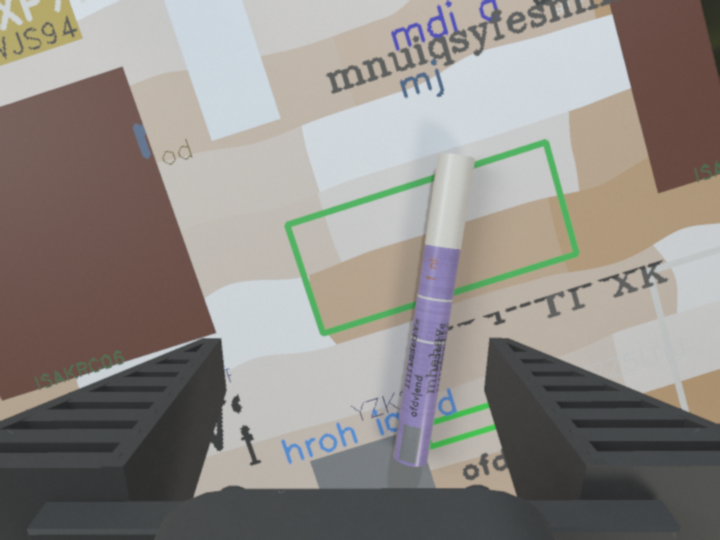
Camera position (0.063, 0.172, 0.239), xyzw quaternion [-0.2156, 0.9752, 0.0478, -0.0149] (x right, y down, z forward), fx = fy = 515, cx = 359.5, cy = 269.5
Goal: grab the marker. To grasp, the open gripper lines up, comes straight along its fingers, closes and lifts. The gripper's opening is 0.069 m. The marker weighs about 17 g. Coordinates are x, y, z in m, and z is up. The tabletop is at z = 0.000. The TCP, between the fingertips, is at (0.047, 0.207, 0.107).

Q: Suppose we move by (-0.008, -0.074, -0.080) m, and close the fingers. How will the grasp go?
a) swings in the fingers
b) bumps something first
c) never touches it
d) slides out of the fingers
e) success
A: c
